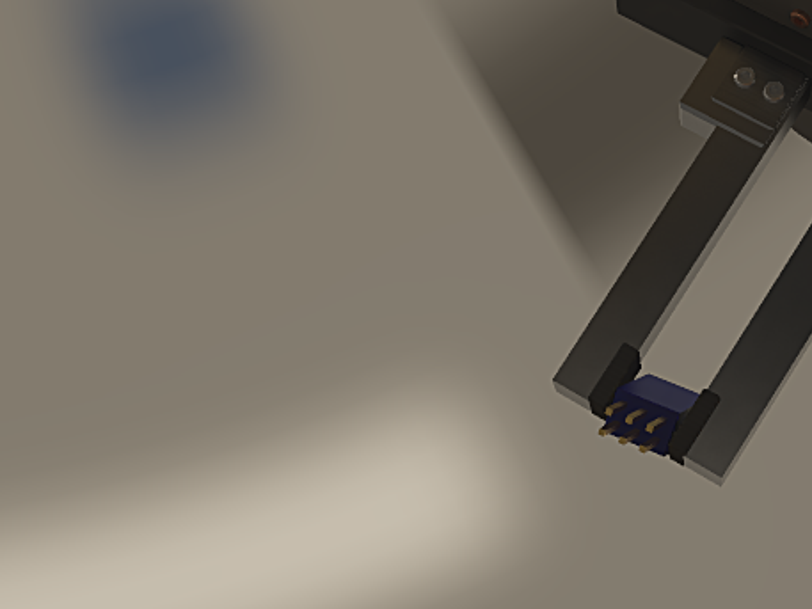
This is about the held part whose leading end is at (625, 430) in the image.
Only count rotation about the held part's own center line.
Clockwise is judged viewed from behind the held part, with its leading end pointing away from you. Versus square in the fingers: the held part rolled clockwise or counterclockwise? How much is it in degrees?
8° clockwise
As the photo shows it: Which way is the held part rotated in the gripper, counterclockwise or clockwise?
counterclockwise
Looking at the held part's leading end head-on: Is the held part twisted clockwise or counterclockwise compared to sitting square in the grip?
counterclockwise
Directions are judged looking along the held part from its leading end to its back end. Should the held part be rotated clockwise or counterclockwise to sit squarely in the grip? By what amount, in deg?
8° clockwise
